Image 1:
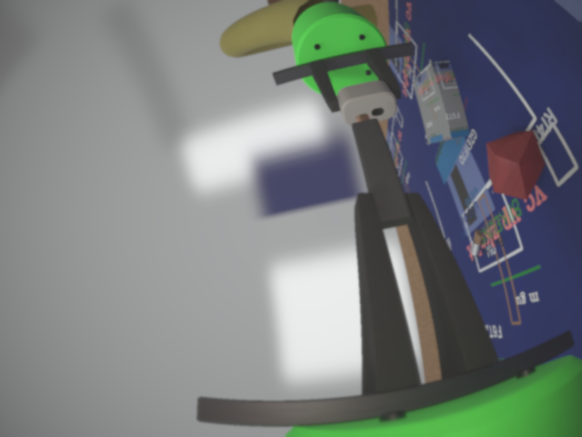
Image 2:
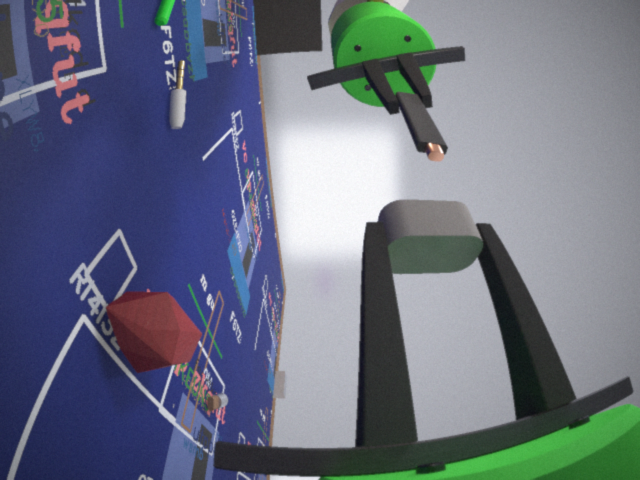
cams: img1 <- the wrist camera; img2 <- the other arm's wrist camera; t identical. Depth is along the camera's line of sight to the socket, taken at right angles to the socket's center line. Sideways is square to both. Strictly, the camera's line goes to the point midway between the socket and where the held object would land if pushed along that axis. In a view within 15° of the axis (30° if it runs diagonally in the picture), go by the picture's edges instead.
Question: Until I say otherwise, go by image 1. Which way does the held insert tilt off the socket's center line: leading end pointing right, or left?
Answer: right
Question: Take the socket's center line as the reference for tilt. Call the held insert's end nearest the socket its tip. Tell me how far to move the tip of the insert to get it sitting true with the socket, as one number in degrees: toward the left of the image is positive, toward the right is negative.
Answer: 3°
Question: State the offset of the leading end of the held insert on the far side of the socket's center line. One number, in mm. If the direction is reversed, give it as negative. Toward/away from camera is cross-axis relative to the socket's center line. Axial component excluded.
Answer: -16.1
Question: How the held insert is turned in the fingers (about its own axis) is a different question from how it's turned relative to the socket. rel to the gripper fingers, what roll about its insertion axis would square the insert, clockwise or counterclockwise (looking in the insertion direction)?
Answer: clockwise
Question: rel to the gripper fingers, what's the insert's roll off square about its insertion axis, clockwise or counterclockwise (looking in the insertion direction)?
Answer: counterclockwise
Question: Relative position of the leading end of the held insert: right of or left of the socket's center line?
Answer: left
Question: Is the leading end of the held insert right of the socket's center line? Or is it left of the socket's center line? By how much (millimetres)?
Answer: left, 8.4 mm
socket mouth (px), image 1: (377, 111)
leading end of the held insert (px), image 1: (362, 117)
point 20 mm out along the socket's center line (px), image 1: (388, 132)
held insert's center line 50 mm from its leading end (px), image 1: (388, 200)
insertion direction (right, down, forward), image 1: [-0.04, -0.80, 0.60]
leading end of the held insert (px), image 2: (436, 156)
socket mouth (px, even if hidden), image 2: (410, 222)
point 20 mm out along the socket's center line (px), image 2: (399, 185)
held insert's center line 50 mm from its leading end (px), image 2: (410, 103)
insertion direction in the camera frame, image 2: [0.00, 0.76, -0.65]
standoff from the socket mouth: 21.2 mm
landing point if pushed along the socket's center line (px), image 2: (454, 194)
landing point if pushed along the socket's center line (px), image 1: (352, 96)
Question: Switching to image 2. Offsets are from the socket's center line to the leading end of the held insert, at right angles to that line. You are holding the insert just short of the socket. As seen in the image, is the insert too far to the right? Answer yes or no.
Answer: Yes
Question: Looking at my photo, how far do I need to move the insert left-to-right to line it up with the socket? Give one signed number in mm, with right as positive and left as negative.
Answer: -17.3 mm
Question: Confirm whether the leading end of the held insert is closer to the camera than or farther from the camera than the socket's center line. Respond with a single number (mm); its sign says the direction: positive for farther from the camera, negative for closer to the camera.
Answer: -5.5
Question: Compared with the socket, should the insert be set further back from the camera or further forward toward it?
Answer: Further back
